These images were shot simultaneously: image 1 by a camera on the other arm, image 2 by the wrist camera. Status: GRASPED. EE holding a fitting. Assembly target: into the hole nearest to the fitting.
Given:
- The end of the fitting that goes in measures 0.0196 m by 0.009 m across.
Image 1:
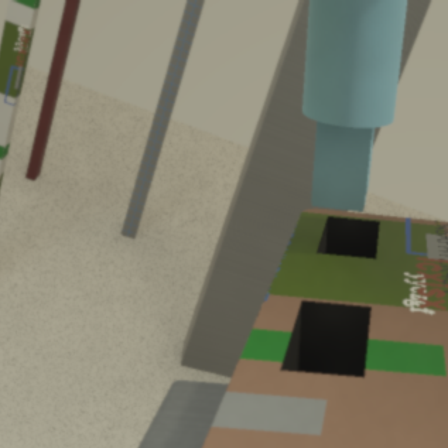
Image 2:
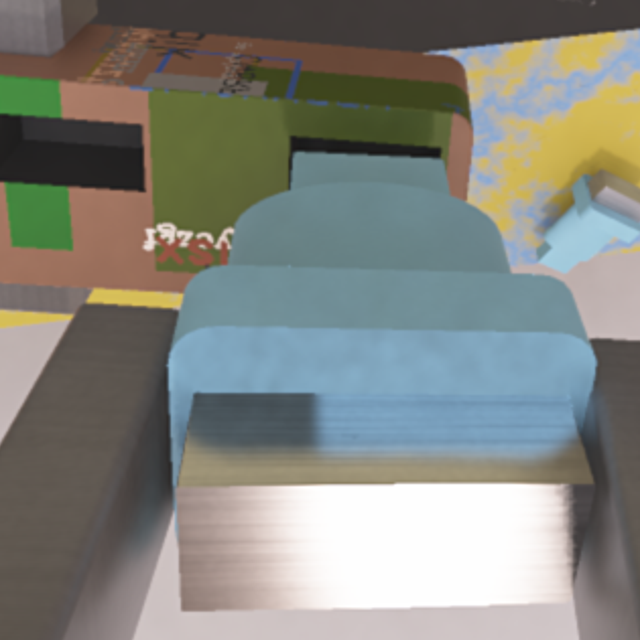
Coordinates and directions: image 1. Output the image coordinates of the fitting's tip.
(341, 197)
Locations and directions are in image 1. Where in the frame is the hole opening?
(350, 236)
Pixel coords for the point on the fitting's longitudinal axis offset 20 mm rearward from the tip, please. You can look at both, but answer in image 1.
(351, 81)
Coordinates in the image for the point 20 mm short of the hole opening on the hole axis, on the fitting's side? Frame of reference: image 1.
(358, 126)
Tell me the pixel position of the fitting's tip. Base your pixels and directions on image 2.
(367, 183)
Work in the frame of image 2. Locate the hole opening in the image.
(364, 175)
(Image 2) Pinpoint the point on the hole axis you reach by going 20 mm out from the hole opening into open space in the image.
(357, 244)
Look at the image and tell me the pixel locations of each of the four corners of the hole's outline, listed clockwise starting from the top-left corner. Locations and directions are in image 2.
(289, 135), (442, 147), (435, 212), (287, 202)
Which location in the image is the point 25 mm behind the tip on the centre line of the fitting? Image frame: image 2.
(372, 285)
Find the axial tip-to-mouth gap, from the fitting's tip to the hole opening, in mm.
7.0
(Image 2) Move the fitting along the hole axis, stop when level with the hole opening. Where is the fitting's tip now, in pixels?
(369, 162)
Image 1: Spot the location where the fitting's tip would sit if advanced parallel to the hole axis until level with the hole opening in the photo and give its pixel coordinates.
(339, 234)
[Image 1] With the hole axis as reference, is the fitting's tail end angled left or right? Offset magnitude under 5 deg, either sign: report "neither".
neither
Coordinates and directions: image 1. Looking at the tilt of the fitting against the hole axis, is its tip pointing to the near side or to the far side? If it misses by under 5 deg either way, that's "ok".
ok
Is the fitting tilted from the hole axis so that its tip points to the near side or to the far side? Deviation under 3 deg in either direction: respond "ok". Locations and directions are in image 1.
Near side
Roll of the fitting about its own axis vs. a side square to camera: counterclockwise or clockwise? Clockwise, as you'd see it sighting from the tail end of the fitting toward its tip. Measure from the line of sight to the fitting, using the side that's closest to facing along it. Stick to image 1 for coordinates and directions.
Clockwise
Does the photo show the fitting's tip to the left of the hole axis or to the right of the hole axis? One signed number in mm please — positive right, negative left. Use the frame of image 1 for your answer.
-2.1
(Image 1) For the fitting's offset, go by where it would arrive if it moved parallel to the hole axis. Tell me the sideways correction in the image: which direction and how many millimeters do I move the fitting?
Right, 2.1 mm
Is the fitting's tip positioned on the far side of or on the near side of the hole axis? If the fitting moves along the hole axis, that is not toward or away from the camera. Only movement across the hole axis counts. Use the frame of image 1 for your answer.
Far side
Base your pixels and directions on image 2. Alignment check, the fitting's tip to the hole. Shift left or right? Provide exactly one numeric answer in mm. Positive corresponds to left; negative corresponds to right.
0.5
